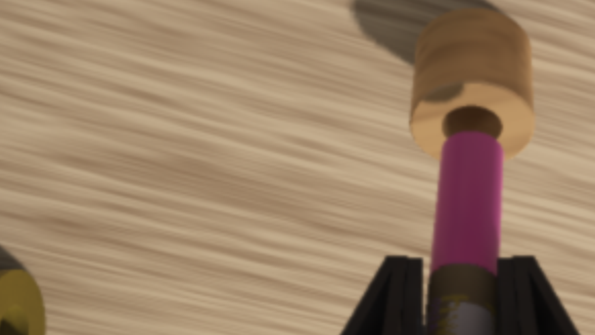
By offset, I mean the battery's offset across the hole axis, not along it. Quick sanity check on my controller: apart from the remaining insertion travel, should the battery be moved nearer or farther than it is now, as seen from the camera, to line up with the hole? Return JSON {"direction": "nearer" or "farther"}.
{"direction": "farther"}
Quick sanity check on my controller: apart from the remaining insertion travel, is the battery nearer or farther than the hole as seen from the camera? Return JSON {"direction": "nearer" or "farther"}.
{"direction": "nearer"}
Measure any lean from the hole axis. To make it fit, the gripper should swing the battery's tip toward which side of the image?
Left
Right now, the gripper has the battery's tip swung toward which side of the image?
Right
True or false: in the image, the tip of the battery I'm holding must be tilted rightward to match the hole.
False
